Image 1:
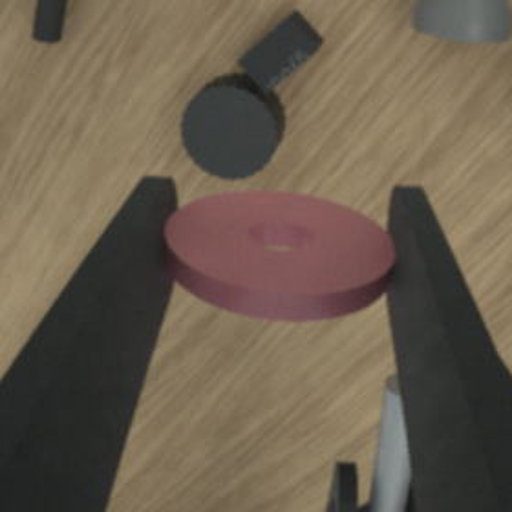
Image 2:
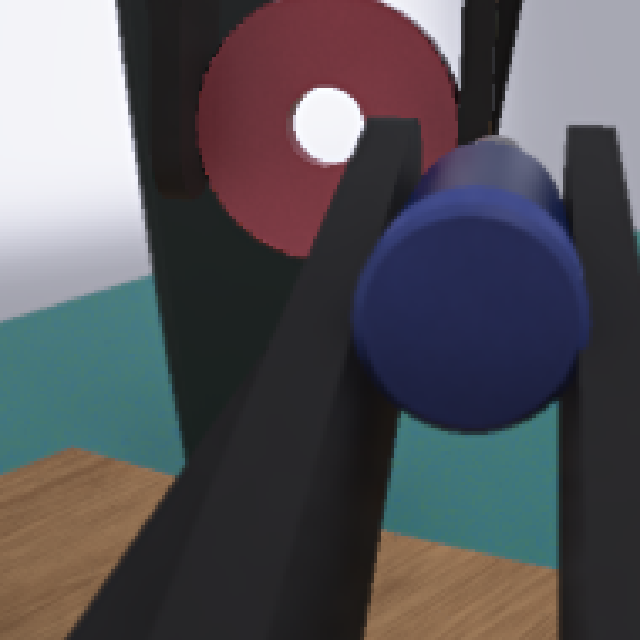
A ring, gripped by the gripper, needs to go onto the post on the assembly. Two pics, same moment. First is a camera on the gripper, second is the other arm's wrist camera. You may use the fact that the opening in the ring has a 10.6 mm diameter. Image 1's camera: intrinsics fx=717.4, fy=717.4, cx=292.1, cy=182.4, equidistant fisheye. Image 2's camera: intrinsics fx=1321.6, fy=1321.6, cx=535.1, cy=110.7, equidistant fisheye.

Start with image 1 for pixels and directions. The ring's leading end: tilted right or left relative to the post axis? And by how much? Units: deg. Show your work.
Leading end at [278, 261]
10 mm back along its center line: [284, 204]
If it were straight, that would be at [279, 203]
The difference has a component of 4.8 px right
At about 6.45 px/mm, that's 4.8 / 6.45 = 0.7 mm
Its tail end leans asin(0.7 / 10) = 4° that way, so its leading end points left
Answer: Left, 4°
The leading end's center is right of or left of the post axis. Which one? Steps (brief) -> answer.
Leading end at [278, 261], post at [405, 381]
Gap along the axis ≈ 24.6 mm
Pushed straight on, it lands at [275, 383]
Its miss has a component of 129.9 px left
Scale that way ≈ 5.62 px/mm
Offset = 129.9 / 5.62 = 23.1 mm
Answer: Left
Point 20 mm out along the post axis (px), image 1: [418, 285]
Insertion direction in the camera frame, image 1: [-0.03, 0.93, 0.37]
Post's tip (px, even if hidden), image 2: [495, 167]
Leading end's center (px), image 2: [324, 126]
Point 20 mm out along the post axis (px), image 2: [498, 149]
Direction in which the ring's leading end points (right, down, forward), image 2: [-0.06, 0.07, -1.00]
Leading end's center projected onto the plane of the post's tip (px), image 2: [293, 144]
